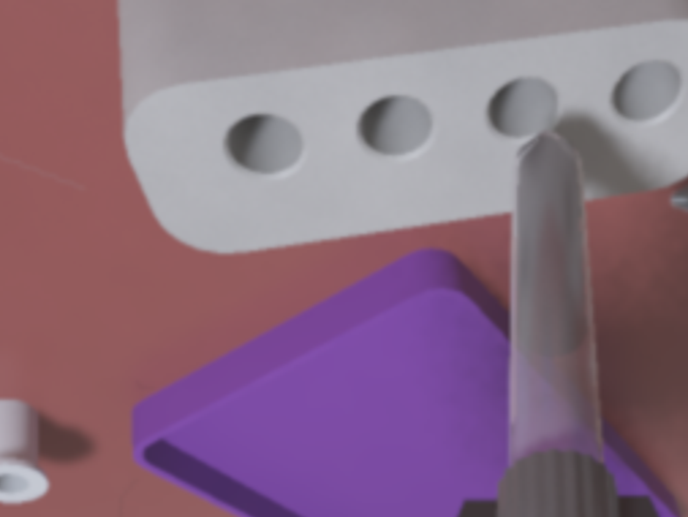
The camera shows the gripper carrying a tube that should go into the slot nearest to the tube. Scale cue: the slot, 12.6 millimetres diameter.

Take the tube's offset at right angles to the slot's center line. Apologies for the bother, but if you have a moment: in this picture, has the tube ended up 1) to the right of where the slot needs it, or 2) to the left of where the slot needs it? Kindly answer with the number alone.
1
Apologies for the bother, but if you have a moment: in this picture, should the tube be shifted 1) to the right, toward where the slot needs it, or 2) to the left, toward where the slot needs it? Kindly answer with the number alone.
2
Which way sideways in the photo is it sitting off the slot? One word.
right
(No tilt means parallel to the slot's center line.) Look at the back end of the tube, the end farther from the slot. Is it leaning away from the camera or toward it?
Toward it
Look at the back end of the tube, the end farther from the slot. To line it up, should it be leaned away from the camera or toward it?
Away
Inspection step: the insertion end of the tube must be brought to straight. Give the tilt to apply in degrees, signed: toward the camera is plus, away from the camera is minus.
16°
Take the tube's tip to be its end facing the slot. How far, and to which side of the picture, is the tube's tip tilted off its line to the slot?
8° to the right
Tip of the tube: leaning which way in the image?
Right
